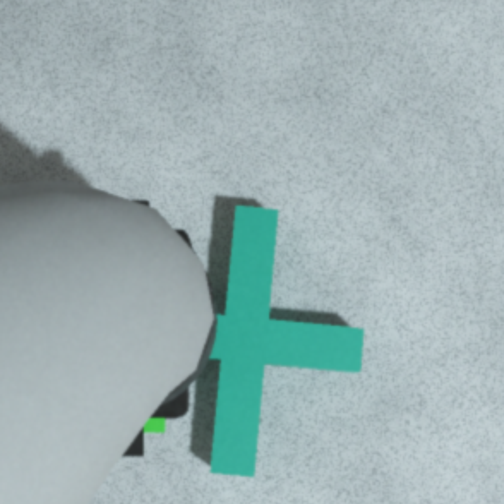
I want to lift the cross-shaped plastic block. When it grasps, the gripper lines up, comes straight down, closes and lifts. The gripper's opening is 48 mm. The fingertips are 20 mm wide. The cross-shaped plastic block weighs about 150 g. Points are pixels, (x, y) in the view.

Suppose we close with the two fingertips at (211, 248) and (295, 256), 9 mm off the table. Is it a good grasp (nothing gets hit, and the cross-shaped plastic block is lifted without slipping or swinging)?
Yes.
